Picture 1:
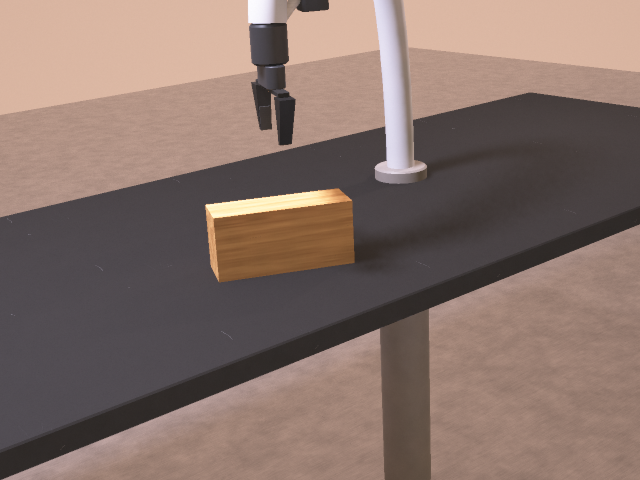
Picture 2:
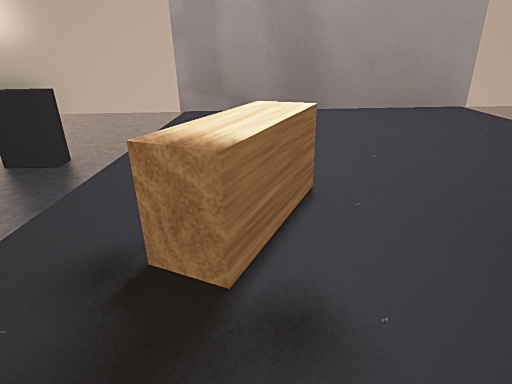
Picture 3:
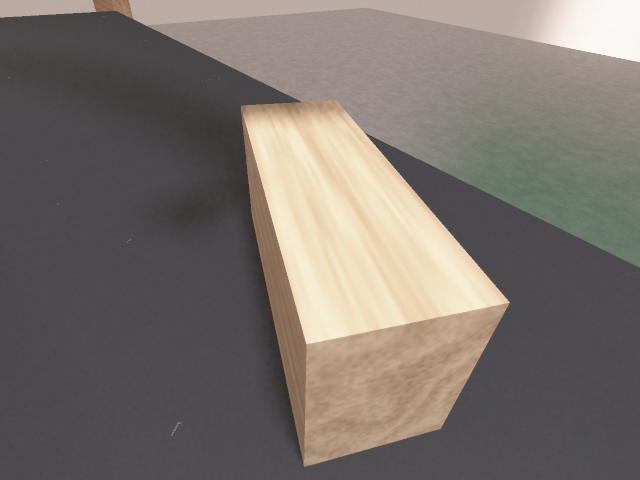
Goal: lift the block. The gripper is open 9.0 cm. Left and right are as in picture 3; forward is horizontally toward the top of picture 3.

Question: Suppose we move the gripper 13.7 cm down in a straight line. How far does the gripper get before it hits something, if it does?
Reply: All the way
